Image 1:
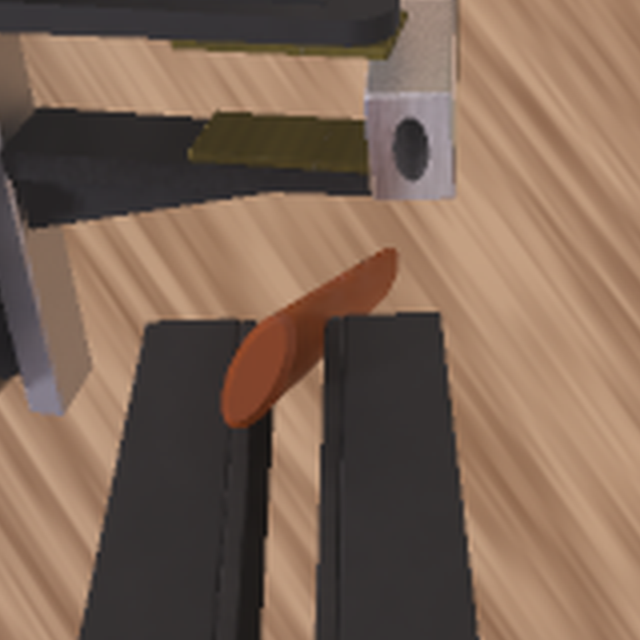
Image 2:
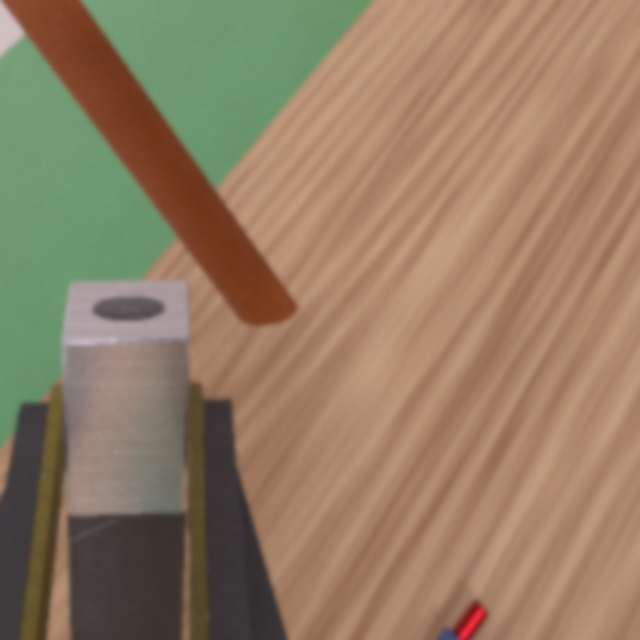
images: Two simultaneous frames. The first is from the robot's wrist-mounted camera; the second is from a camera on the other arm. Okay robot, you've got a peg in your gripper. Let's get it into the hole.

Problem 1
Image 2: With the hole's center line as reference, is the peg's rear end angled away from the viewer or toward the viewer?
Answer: toward
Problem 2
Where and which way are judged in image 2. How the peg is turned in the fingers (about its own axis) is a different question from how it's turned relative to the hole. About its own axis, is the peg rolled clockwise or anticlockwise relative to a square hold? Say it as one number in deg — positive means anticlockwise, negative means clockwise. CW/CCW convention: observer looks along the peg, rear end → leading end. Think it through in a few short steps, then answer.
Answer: Across its leading end, its midline runs from (265, 324) to (273, 304)
Square in the fingers, that would run from (271, 323) to (268, 306)
So it's rolled about 29° clockwise
Answer: -29
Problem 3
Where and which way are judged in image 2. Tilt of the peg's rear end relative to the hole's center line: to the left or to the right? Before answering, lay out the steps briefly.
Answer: Leading end at (269, 314)
30 mm back along its center line: (120, 110)
If it were straight, that would be at (284, 65)
The difference has a component of 162.3 px to the left
At about 10.26 px/mm, that's 162.3 / 10.26 = 15.8 mm
Its rear end leans asin(15.8 / 30) = 32° that way, so its leading end points to the right
Answer: left
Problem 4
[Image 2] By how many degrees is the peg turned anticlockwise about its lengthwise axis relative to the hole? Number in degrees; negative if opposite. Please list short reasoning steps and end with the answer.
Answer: Across its leading end, its midline runs from (265, 324) to (273, 304)
Matched to the hole, that would run from (270, 323) to (268, 306)
So it's rolled about 27° clockwise
Answer: -27
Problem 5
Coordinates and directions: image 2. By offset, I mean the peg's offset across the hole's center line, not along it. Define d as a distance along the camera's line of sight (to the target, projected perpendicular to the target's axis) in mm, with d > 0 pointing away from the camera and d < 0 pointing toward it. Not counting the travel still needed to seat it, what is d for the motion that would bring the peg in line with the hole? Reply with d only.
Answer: 3.7
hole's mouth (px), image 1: (411, 149)
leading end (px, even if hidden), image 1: (378, 278)
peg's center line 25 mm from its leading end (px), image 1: (352, 298)
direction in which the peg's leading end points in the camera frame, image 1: [0.12, 0.00, 0.99]
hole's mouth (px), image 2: (128, 308)
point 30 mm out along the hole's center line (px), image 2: (129, 69)
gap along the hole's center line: 2.9 mm
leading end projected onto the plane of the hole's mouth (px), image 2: (268, 336)
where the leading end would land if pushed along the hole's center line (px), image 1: (379, 263)
